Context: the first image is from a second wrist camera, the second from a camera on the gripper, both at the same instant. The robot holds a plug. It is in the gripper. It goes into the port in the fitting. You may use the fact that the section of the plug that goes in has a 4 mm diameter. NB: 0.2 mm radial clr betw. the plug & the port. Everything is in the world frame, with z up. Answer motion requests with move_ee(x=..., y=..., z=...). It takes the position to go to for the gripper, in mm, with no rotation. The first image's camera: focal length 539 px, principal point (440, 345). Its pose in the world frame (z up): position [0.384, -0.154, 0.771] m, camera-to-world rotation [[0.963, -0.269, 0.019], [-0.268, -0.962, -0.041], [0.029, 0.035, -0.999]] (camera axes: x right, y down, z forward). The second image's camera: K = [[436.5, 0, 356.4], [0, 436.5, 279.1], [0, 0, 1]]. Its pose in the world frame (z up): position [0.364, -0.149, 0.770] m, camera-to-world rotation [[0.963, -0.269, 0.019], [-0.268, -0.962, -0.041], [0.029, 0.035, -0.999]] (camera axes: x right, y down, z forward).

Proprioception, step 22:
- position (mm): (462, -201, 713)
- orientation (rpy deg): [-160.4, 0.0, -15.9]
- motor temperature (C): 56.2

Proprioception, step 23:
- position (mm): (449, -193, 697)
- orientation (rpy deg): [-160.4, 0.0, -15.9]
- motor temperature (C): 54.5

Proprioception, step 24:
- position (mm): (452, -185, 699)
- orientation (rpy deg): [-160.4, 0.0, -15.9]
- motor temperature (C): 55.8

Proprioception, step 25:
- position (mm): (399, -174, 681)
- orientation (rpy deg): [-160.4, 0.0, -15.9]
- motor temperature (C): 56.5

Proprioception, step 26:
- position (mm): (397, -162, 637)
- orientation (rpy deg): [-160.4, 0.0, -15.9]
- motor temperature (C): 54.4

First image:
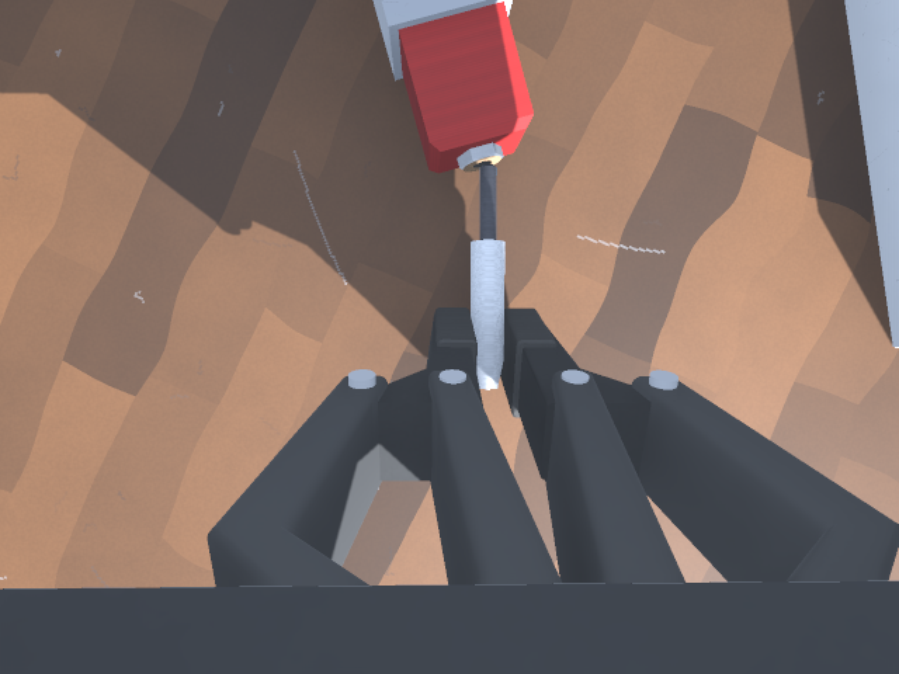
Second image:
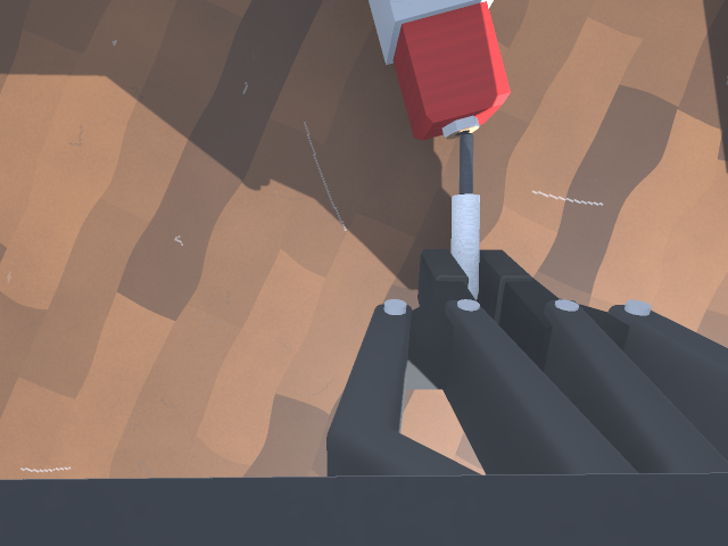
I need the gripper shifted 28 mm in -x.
move_ee(x=369, y=-162, z=637)
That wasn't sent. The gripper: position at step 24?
(452, -185, 699)
